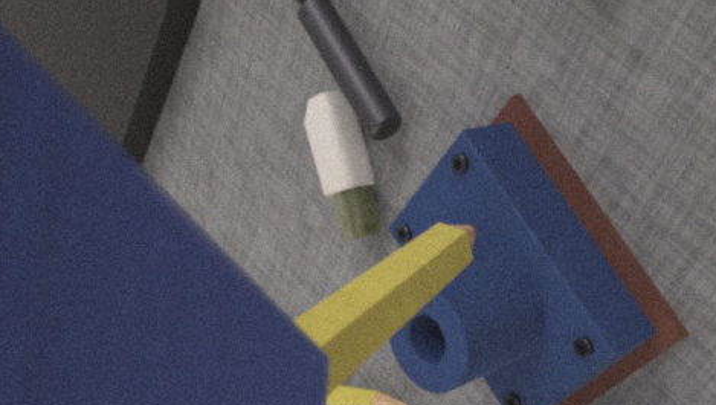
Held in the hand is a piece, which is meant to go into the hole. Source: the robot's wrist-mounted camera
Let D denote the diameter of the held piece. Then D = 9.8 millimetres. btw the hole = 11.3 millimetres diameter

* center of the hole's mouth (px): x=424, y=340
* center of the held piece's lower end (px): x=473, y=228
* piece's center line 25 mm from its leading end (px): x=435, y=259
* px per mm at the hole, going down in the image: 4.5
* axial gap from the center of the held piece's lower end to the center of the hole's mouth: 4.9 mm
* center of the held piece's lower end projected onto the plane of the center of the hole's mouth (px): x=490, y=223
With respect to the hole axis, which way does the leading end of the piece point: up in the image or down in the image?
up
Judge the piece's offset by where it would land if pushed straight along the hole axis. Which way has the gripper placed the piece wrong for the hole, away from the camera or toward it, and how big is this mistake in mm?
Toward the camera, 29.9 mm.
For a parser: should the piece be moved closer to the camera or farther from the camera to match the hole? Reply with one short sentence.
It should be moved farther from the camera.
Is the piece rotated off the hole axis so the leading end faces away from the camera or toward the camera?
away
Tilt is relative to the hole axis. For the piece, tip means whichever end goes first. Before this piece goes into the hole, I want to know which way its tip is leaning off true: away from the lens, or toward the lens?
Away from the lens
